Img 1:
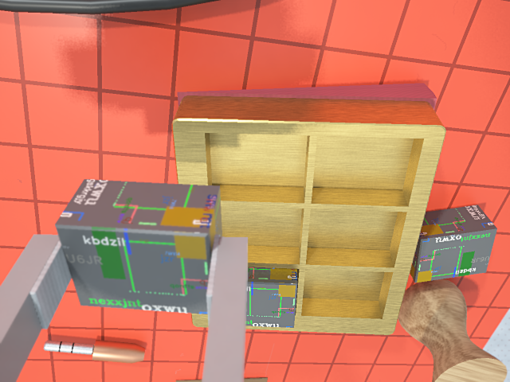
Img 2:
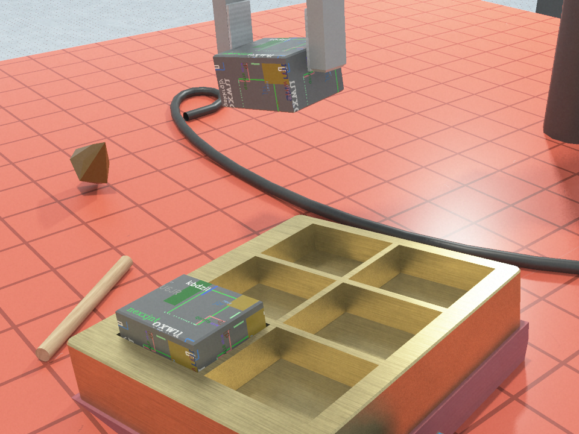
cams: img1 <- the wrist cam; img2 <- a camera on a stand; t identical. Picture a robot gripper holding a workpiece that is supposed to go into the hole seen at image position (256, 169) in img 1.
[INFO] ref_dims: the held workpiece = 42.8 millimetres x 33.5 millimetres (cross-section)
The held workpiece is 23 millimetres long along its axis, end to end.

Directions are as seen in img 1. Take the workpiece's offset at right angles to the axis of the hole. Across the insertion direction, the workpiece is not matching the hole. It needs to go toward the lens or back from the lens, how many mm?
Back from the lens, 8.8 mm.

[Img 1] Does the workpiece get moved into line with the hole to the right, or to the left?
right

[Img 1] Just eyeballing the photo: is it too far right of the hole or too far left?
It's too far left.

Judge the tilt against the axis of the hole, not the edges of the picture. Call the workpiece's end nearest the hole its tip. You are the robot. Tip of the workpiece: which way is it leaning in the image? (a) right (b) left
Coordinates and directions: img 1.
a

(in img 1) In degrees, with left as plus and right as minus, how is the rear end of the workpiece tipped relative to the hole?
+2°

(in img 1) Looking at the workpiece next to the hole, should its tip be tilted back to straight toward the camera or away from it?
Its tip should be tilted back away from the camera.
